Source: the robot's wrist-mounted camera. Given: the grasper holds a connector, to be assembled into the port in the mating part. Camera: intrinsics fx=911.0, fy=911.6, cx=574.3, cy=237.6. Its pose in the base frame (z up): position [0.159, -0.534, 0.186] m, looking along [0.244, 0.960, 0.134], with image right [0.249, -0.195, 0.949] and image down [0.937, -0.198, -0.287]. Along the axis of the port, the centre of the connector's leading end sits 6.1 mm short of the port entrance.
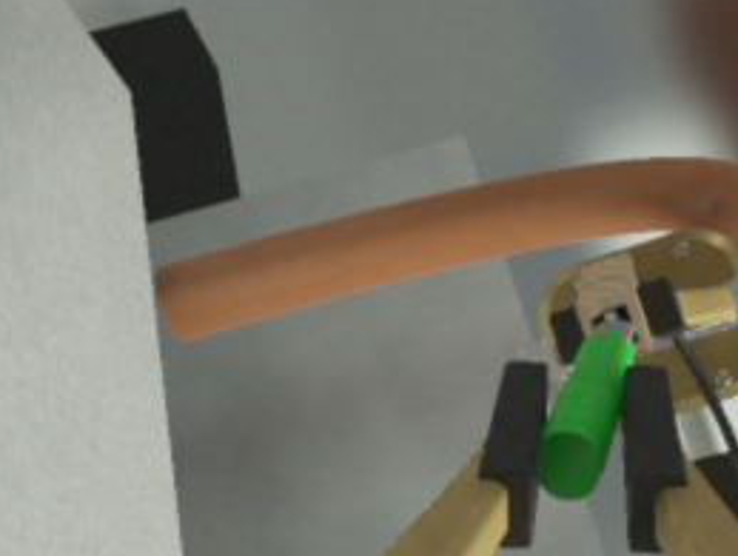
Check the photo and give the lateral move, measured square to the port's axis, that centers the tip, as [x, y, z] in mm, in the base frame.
[0.0, 0.0, 0.0]
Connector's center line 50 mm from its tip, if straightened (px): [620, 465]
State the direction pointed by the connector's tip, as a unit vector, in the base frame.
[0.05, 0.93, 0.36]
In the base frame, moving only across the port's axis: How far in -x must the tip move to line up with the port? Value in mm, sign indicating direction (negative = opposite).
0
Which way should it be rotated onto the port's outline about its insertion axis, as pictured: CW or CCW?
CCW
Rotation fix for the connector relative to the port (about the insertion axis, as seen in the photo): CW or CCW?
CCW
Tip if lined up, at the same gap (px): [614, 339]
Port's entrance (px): [614, 328]
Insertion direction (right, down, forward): [0.02, -0.26, 0.97]
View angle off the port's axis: 21 degrees
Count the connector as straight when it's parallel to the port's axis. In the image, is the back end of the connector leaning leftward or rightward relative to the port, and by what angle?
Leftward, 8°
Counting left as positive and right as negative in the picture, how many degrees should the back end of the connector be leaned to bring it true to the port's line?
-8°
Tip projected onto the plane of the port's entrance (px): [614, 328]
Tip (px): [614, 339]
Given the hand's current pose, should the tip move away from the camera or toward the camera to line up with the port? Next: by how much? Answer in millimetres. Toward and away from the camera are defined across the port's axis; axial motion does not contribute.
0 mm
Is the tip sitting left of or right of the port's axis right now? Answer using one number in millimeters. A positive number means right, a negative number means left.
0
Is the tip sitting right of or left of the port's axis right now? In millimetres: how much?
0 mm
